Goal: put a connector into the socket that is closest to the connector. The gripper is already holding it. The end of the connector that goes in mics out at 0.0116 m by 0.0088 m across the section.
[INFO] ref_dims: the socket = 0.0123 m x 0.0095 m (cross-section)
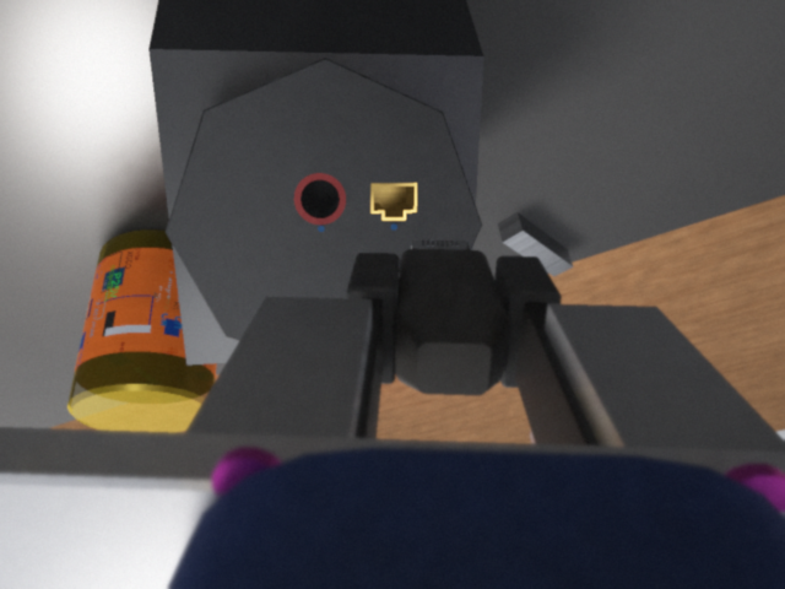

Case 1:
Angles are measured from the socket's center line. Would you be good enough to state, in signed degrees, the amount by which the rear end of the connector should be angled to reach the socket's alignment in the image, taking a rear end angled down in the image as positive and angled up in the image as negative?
-6°
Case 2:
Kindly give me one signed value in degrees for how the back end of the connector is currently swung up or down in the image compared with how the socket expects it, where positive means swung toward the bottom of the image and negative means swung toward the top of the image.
+6°
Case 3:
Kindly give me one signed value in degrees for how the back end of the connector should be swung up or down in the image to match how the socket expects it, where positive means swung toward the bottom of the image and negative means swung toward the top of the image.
-6°
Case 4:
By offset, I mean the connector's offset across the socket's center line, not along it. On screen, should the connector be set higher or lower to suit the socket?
higher
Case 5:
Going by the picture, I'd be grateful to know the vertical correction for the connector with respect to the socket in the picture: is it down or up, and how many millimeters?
Up, 4 mm
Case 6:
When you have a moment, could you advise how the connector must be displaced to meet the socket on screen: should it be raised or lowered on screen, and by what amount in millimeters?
Raised, 4 mm
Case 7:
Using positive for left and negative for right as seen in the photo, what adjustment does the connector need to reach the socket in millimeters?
+2 mm
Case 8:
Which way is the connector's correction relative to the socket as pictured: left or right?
Left
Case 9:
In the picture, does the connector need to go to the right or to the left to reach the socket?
It needs to go to the left.
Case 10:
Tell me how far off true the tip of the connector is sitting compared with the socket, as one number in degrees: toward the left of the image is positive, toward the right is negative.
-10°
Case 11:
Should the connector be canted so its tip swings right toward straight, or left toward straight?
Left
